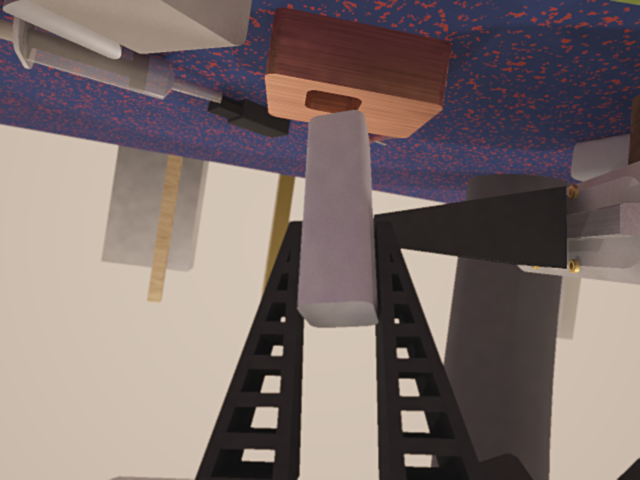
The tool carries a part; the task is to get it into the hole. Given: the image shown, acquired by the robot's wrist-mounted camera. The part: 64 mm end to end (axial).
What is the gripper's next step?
Swing the part's back end 5 degrees left and 30 degrees away from the camera, pivoting on its tip. Turn it 22 degrees clockwise, as seen from its back end. Move the part 4.2 mm left and 5.8 mm away from the camera. Then guide it straight in.
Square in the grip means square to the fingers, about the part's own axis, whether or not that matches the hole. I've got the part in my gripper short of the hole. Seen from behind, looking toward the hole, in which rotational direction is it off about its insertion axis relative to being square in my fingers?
Counter-clockwise
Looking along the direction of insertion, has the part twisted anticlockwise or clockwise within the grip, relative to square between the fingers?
anticlockwise
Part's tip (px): (339, 134)
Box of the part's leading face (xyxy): [306, 108, 370, 156]
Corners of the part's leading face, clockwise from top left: (306, 117), (363, 108), (370, 149), (319, 156)
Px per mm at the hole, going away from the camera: 1.0
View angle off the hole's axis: 70 degrees
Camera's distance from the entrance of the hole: 14.5 cm
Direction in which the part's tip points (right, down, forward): [0.03, -0.86, 0.51]
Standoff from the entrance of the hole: 12.1 mm
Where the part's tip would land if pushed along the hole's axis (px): (345, 99)
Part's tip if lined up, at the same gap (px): (327, 137)
